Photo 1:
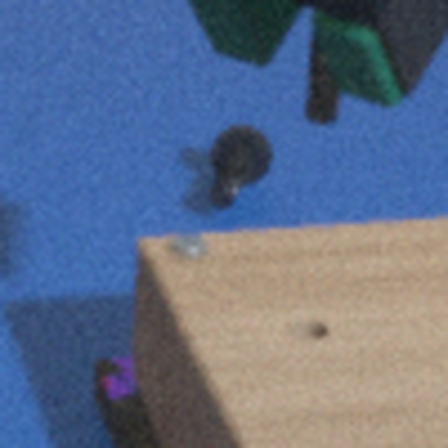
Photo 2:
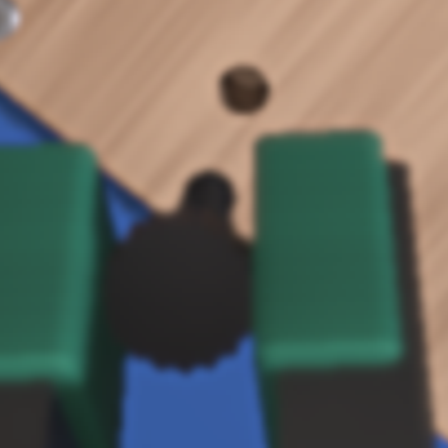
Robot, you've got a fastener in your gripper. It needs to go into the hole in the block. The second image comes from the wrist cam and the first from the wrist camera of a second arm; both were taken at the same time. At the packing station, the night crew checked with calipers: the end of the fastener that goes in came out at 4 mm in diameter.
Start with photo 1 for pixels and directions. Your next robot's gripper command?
It's lined up and straight, so guide it straight in.
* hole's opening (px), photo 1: (307, 329)
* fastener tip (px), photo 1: (321, 118)
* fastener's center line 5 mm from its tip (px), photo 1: (324, 78)
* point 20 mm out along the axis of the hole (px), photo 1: (319, 178)
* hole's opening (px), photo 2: (243, 90)
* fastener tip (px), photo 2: (209, 194)
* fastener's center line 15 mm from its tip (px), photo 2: (185, 280)
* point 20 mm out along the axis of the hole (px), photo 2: (224, 160)
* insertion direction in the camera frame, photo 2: [0.03, -0.16, 0.99]
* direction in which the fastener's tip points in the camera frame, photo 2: [0.03, -0.16, 0.99]
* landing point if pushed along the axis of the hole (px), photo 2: (238, 90)
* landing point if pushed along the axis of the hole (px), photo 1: (304, 328)
